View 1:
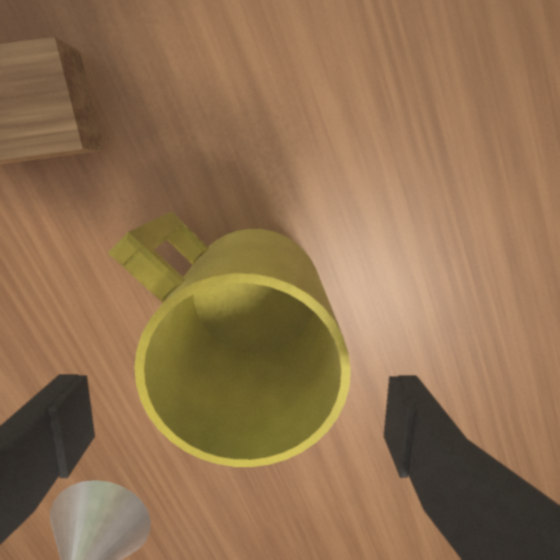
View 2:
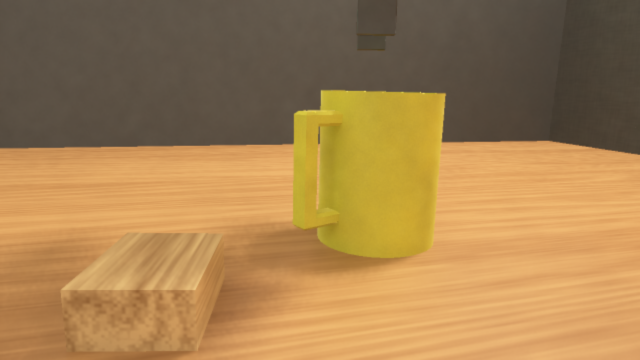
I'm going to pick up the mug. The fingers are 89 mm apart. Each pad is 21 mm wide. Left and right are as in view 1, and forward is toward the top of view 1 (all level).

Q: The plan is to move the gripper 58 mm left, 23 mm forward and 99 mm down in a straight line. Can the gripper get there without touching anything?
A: No
